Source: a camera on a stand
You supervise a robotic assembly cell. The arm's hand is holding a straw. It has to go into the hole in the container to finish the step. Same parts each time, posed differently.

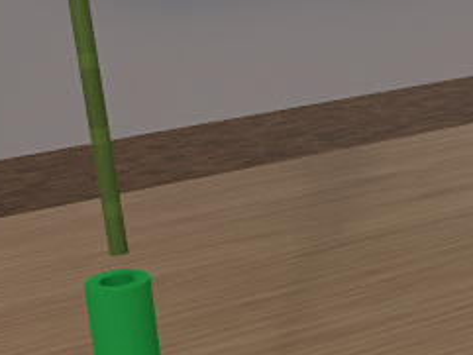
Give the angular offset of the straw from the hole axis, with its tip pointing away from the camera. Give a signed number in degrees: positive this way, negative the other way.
-3
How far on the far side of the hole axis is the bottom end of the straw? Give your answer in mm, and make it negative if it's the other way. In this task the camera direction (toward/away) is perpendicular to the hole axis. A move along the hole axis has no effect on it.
+0.6
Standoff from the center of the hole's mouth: 5.9 mm

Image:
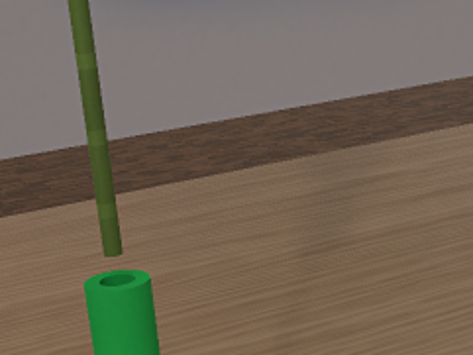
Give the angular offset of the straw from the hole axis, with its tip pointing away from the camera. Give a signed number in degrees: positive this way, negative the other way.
0
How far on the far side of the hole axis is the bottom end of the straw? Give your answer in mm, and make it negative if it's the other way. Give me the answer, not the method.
0.0
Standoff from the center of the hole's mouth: 6.1 mm

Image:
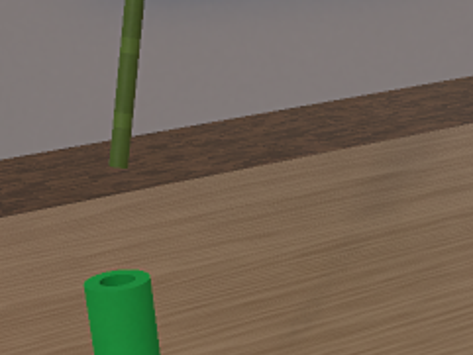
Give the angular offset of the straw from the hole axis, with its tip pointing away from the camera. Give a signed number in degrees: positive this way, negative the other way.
-5
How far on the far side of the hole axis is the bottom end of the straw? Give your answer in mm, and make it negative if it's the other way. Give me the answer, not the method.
+6.3
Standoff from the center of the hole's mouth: 23.9 mm

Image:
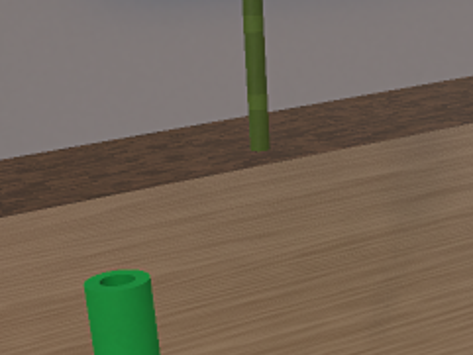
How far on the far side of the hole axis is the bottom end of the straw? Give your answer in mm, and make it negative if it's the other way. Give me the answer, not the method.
-4.5
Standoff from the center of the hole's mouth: 26.9 mm

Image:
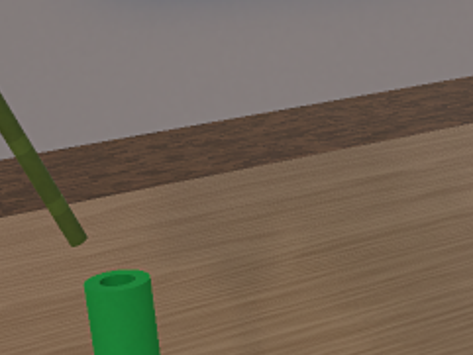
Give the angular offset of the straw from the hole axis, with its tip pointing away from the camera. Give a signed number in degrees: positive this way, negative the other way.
+16
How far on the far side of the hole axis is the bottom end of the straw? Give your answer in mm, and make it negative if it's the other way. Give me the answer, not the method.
-2.0
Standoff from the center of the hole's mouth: 10.8 mm

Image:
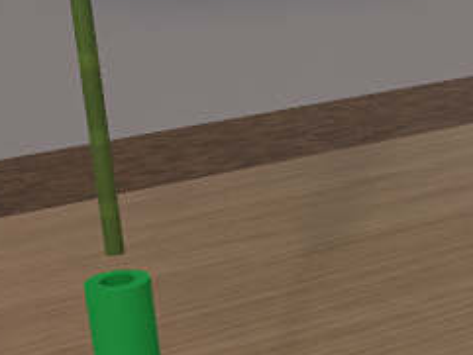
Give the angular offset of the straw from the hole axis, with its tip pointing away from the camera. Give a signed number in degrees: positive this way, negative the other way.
0
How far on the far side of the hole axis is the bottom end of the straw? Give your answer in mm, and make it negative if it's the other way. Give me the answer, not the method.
+0.2
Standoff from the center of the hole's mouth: 6.2 mm

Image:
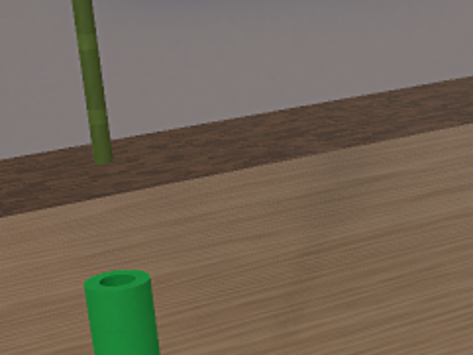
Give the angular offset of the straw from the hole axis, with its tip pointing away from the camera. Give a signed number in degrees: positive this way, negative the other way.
0
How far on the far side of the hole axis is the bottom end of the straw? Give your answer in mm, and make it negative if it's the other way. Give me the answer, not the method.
+6.3
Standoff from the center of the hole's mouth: 25.3 mm

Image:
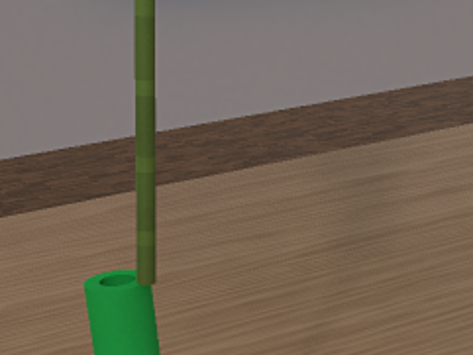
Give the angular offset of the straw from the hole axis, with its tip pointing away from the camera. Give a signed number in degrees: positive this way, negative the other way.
-1
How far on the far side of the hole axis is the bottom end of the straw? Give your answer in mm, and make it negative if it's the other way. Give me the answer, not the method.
-5.4
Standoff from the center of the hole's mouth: 0.4 mm
